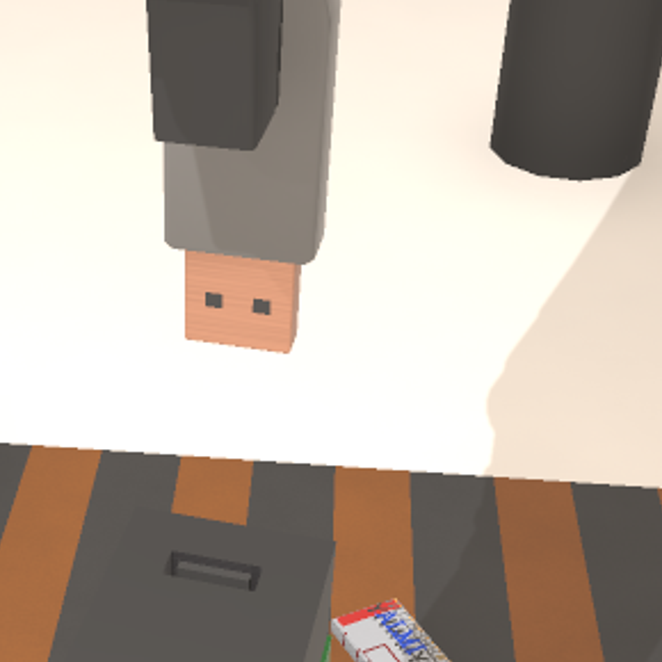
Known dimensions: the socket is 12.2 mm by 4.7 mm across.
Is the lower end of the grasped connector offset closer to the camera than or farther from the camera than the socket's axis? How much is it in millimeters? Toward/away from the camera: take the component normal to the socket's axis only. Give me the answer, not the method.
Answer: closer, 1 mm
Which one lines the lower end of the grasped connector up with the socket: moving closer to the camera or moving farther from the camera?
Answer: farther
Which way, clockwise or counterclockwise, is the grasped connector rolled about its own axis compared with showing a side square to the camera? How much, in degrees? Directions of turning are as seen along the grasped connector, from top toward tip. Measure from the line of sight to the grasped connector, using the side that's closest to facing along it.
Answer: clockwise, 12°
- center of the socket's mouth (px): [212, 570]
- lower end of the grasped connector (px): [240, 337]
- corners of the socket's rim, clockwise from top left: [171, 550], [262, 567], [254, 591], [161, 574]
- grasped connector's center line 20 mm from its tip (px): [246, 173]
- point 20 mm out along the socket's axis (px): [215, 446]
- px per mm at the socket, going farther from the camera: 5.2
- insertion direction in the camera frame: [0.03, 0.81, 0.59]
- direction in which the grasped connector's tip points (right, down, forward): [0.02, 0.81, 0.58]
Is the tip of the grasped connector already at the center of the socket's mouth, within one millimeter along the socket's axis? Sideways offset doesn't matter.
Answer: no
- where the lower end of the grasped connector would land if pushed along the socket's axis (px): [233, 578]
